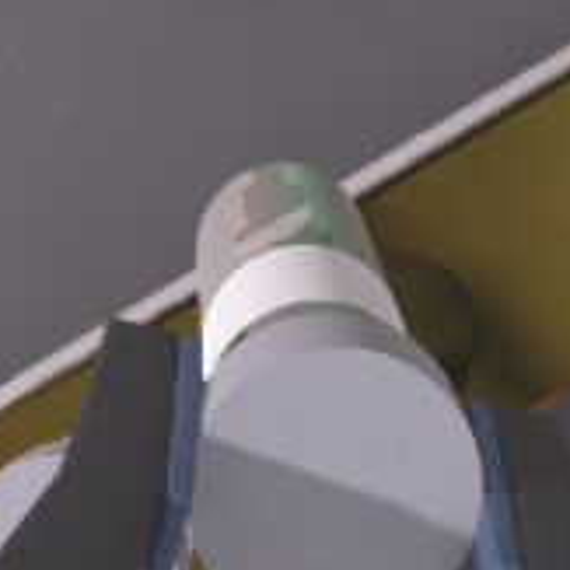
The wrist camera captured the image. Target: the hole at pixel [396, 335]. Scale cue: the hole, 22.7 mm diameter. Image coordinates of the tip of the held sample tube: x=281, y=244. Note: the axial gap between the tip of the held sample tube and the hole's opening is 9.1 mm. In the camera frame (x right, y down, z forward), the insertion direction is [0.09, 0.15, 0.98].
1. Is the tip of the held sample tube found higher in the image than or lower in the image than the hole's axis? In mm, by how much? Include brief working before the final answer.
Leading end at x=281, y=244, hole at x=396, y=335
Gap along the axis ≈ 9.1 mm
Pushed straight in, it lands at x=287, y=239
Its miss has a component of 95.5 px up in the image
Scale that way ≈ 7.63 px/mm
Offset = 95.5 / 7.63 = 12.5 mm
So: 12.5 mm higher
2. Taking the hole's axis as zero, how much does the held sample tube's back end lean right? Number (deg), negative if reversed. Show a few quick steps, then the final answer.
Leading end at x=281, y=244
50 mm back along its center line: x=312, y=387
If it were straight, that would be at x=237, y=282
The difference has a component of 73.1 px right
At about 9.68 px/mm, that's 73.1 / 9.68 = 7.6 mm
Its back end leans asin(7.6 / 50) = 9° that way, so its leading end points left
So: 9
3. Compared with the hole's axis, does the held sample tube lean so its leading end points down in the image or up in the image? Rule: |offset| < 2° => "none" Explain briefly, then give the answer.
Leading end at x=281, y=244
50 mm back along its center line: x=312, y=387
If it were straight, that would be at x=237, y=282
The difference has a component of 106.3 px down in the image
At about 10.04 px/mm, that's 106.3 / 10.04 = 10.6 mm
Its back end leans asin(10.6 / 50) = 12° that way, so its leading end points up in the image
So: up
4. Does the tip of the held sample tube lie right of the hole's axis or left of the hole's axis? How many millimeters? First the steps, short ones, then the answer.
Leading end at x=281, y=244, hole at x=396, y=335
Gap along the axis ≈ 9.1 mm
Pushed straight in, it lands at x=287, y=239
Its miss has a component of 108.3 px left
Scale that way ≈ 7.41 px/mm
Offset = 108.3 / 7.41 = 14.6 mm
So: 14.6 mm left
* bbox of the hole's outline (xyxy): [312, 249, 481, 423]
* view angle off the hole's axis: 7°
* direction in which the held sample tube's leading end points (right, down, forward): [-0.06, -0.06, 1.00]
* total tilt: 15°
